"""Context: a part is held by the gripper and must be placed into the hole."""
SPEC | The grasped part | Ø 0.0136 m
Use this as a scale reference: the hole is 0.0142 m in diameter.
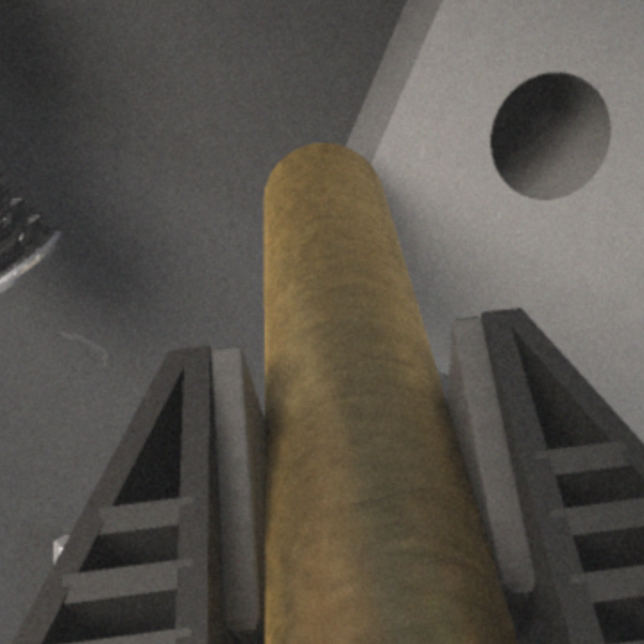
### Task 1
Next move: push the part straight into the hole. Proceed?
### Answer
No. Swing the part's tail end 7 deg toward the top of the picture, pivoting on its leading end. Move the part 26.2 mm right and 6.2 mm toward the top of the picture. Then push it straight in.
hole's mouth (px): [550, 138]
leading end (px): [324, 203]
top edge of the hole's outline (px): [555, 71]
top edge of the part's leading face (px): [322, 142]
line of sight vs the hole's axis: 18 deg
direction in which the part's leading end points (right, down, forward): [-0.13, -0.58, 0.80]
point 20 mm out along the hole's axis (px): [601, 177]
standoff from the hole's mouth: 2.0 mm
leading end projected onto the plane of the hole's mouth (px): [324, 199]
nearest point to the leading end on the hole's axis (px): [555, 141]
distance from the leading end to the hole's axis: 26.9 mm
